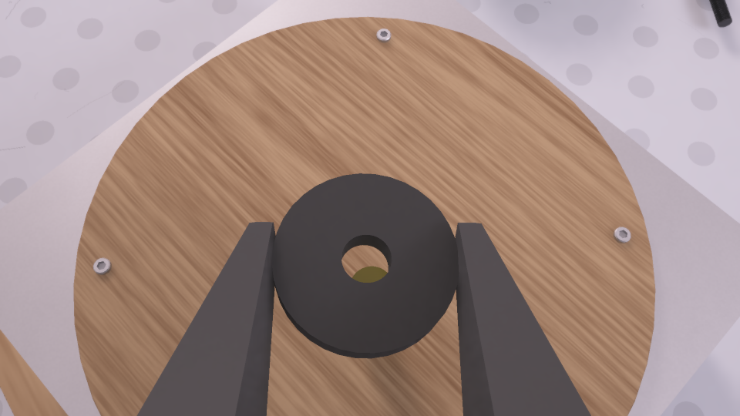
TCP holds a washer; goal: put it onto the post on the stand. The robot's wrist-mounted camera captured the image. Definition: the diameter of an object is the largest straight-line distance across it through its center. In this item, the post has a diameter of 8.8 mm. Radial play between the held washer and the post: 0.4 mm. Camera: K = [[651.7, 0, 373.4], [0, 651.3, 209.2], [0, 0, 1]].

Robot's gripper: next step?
Swing the washer's tail end 4° to the left, pivoting on its leading end. Shift the washer 1.5 mm to the right and 3.6 mm toward the viewer. Then guide it straight on.
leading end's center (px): [364, 267]
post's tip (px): [371, 287]
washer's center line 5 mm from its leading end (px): [366, 260]
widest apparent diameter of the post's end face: 44 px
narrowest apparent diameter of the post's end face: 43 px
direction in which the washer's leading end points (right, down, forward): [-0.09, 0.38, 0.92]
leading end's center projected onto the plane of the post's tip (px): [364, 270]
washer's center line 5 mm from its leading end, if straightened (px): [364, 260]
